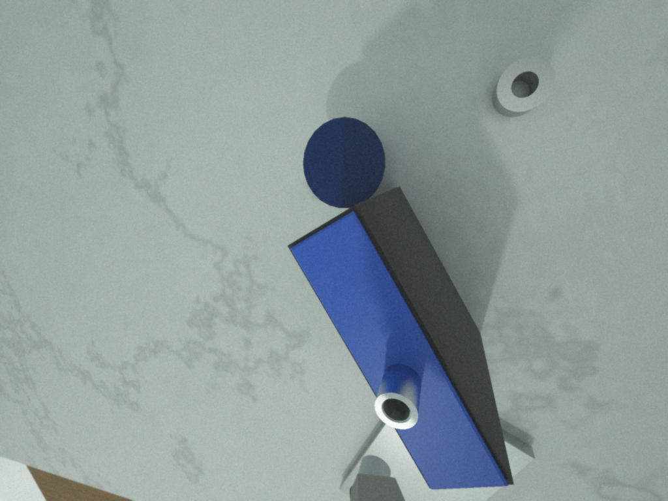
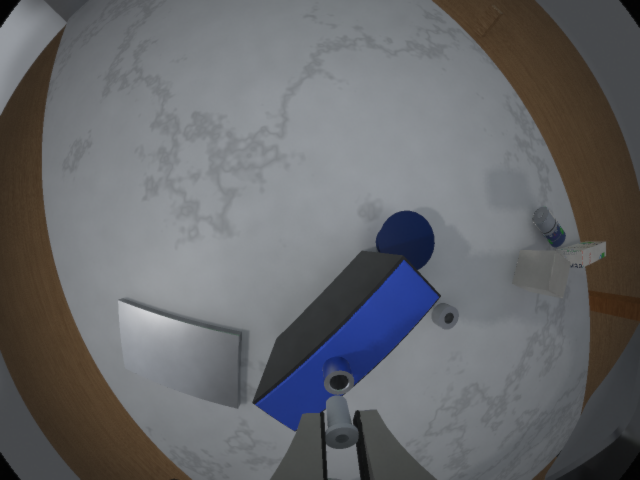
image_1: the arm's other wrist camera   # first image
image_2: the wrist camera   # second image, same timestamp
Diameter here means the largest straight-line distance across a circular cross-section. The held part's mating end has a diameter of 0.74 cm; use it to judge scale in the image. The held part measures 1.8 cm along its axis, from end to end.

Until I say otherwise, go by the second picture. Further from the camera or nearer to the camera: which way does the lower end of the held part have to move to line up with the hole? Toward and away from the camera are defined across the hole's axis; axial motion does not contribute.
Further

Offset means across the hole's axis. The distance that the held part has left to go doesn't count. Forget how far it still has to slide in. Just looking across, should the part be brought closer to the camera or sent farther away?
farther away
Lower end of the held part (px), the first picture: (375, 467)
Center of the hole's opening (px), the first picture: (395, 411)
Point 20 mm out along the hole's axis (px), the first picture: (382, 479)
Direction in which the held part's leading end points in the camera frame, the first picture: [0.35, -0.27, 0.90]
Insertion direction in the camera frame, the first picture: [0.36, -0.27, 0.90]
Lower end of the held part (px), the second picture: (336, 403)
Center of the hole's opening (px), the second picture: (339, 383)
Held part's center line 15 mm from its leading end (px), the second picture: (340, 431)
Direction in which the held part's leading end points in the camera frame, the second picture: [-0.03, 0.02, 1.00]
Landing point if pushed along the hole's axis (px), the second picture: (332, 380)
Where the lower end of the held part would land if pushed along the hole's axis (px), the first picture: (387, 414)

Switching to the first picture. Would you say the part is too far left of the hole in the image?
Yes

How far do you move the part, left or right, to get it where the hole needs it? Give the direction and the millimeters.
2 mm right
